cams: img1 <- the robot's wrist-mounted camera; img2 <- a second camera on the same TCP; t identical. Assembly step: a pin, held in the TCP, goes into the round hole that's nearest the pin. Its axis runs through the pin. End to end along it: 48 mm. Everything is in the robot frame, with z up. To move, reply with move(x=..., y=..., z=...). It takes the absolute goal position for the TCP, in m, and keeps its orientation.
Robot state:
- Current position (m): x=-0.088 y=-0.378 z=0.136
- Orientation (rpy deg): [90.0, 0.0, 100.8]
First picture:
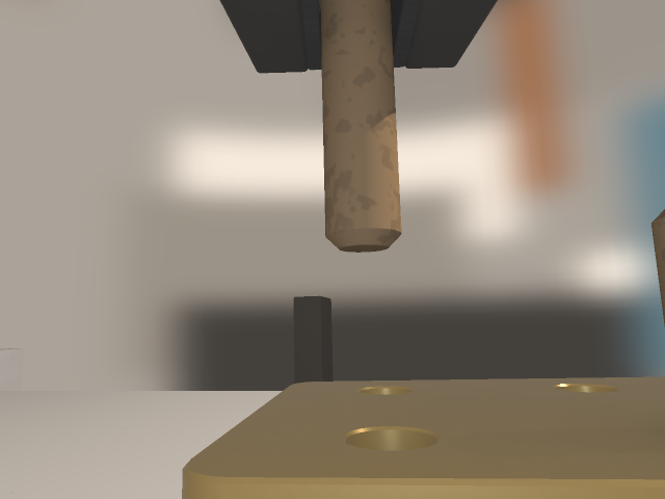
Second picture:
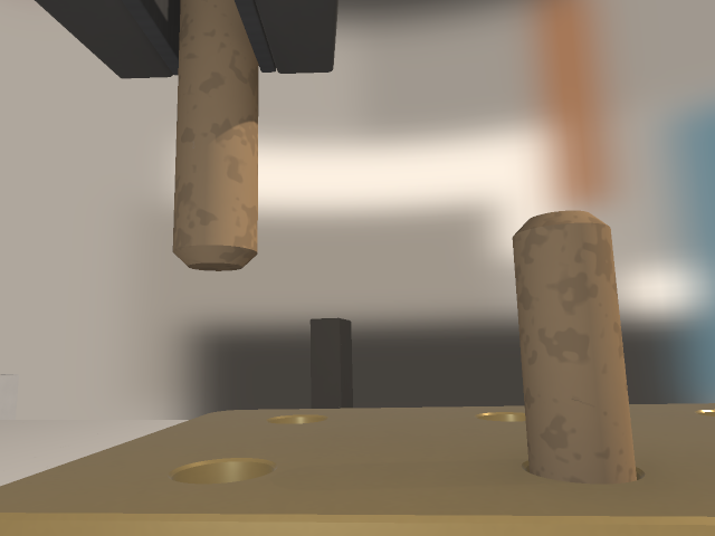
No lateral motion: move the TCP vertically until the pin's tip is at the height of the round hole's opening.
move(x=-0.088, y=-0.378, z=0.115)
